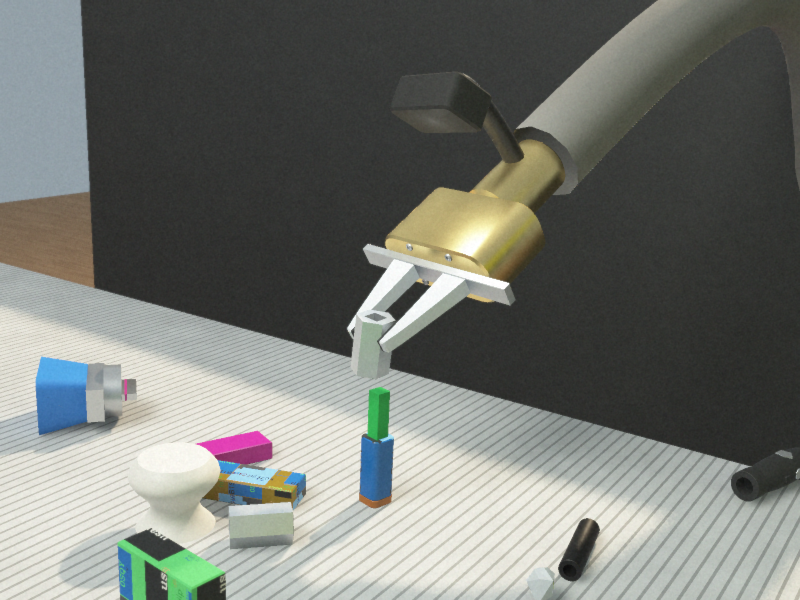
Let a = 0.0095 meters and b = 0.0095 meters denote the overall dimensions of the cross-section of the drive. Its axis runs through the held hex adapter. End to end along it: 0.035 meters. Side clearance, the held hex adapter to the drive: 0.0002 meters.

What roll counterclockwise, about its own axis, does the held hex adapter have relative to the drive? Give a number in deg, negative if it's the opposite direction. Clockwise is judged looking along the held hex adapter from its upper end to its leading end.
+8.4

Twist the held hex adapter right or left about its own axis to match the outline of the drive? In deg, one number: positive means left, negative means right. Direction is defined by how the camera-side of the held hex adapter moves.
+8.4

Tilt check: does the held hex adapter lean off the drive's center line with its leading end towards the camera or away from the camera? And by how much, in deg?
away, 4.9 degrees

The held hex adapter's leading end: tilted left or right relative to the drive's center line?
left
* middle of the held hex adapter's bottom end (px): [369, 371]
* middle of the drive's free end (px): [379, 390]
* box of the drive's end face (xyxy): [368, 386, 390, 394]
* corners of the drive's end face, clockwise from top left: [368, 390], [380, 386], [390, 391], [378, 394]
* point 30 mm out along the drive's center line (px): [381, 343]
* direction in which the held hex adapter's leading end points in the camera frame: [-0.12, 0.93, 0.35]

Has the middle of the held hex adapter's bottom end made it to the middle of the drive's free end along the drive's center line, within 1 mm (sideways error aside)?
no
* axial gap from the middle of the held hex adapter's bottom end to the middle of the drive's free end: 11.9 mm
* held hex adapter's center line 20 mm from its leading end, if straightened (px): [370, 339]
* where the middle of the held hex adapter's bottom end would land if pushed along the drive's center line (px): [368, 389]
